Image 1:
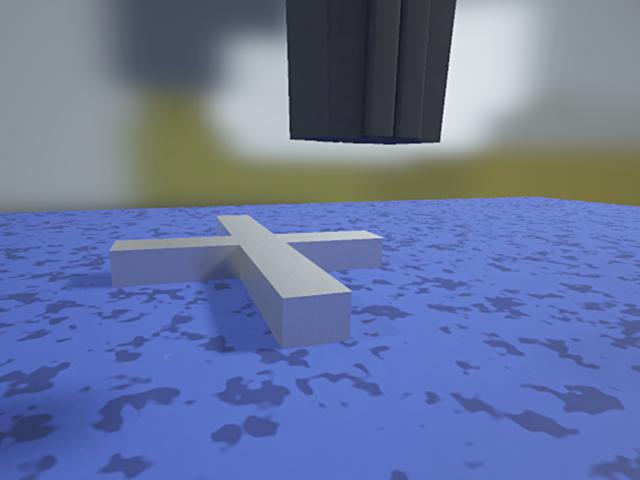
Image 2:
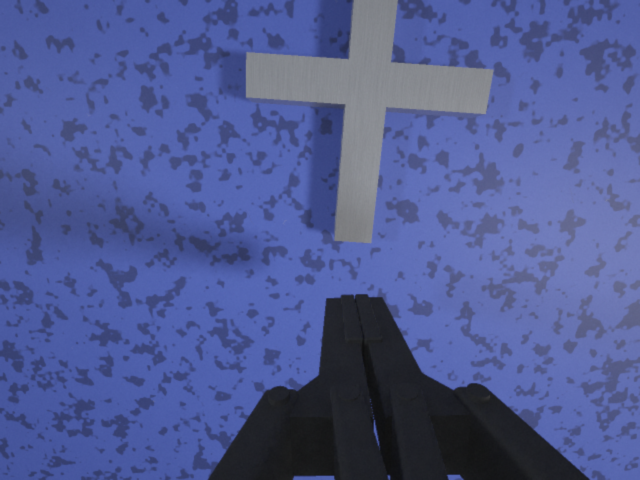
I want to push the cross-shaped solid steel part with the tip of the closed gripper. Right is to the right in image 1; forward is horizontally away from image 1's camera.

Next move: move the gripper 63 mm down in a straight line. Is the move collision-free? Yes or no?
No
